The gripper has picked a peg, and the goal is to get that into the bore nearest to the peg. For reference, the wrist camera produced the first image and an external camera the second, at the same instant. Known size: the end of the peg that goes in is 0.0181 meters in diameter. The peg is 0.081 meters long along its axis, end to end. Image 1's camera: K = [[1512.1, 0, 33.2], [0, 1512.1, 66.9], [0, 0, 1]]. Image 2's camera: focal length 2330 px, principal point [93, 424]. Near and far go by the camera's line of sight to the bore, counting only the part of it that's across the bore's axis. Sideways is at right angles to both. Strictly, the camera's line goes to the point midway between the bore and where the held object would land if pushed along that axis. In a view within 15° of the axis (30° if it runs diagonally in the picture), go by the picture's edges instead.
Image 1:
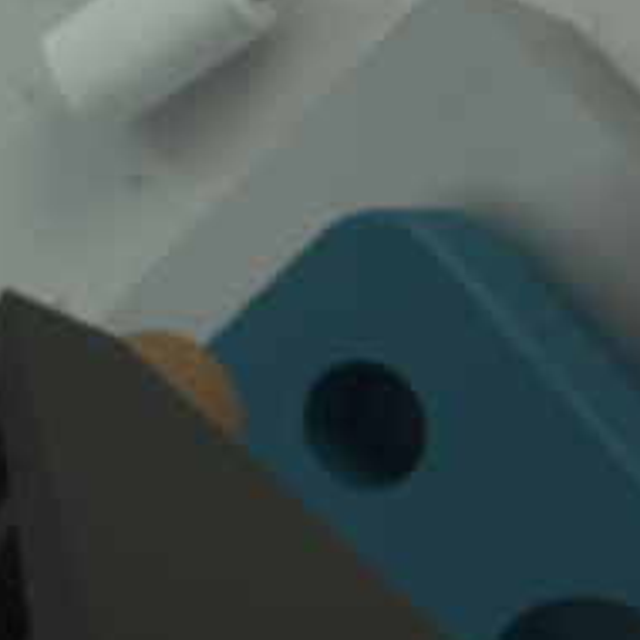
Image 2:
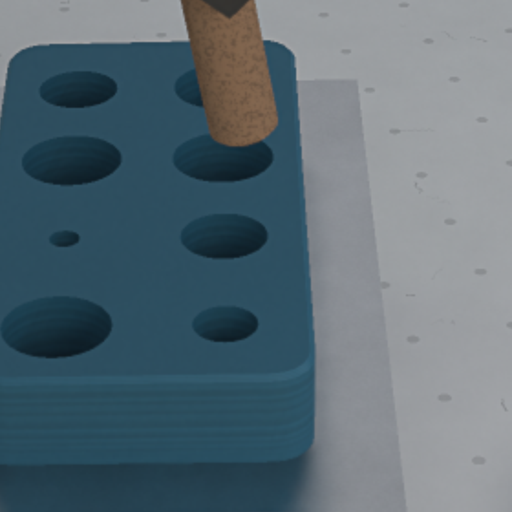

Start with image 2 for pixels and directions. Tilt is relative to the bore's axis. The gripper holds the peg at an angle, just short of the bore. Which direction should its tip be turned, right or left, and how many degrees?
Left, 10 degrees
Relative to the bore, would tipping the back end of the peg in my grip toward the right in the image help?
Yes
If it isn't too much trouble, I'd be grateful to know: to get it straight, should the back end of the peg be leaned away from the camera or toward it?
Away
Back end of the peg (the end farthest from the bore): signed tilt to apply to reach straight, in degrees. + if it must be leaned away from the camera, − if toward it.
5°
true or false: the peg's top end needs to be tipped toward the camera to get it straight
false
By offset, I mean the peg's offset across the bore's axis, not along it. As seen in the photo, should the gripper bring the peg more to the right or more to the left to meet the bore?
It should bring it more to the left.
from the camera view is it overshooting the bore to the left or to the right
to the right
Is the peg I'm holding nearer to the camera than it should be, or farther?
It's nearer than it should be.
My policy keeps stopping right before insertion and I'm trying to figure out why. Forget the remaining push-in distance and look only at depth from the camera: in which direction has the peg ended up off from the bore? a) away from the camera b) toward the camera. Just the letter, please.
b
